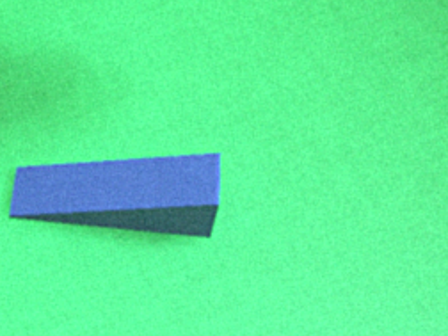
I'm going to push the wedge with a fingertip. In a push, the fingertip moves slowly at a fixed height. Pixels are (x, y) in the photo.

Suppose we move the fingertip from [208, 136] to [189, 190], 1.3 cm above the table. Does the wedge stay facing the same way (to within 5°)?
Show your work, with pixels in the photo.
In the photo, it goes mostly down.
The center of mass is at [141, 194].
The push's line passes right of the center of mass.
Pushing down, right of the center of mass, turns it clockwise.
Answer: No.
